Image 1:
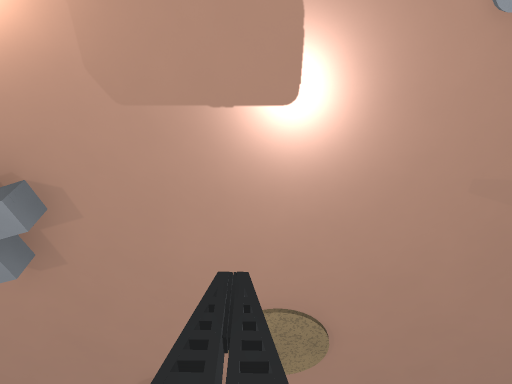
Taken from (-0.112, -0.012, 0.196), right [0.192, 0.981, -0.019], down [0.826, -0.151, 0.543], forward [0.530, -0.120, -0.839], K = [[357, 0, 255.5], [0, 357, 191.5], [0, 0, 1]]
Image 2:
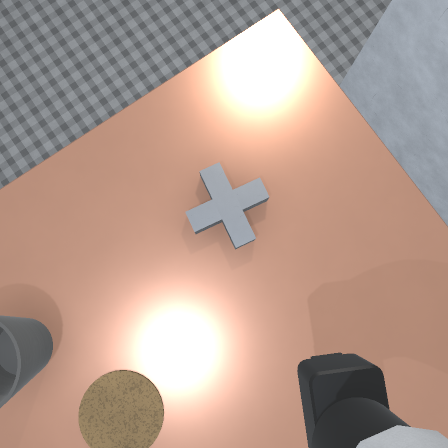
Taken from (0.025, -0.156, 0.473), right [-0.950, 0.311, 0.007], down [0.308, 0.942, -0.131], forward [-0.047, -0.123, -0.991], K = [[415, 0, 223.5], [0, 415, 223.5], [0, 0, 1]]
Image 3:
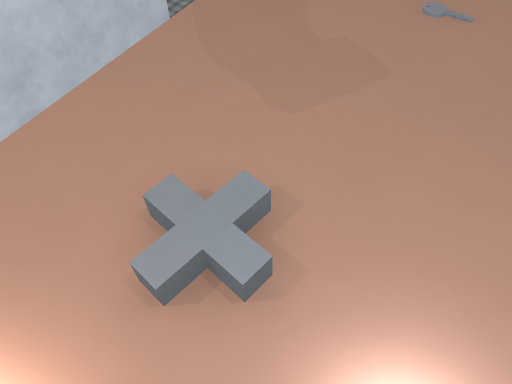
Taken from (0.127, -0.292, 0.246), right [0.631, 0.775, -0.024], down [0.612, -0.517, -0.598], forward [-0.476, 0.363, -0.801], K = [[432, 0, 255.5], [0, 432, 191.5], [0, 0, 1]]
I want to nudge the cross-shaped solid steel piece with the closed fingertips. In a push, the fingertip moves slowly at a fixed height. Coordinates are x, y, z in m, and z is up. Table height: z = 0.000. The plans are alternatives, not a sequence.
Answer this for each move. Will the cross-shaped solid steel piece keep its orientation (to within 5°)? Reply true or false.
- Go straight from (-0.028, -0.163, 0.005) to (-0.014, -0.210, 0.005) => true
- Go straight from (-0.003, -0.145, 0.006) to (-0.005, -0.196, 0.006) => true
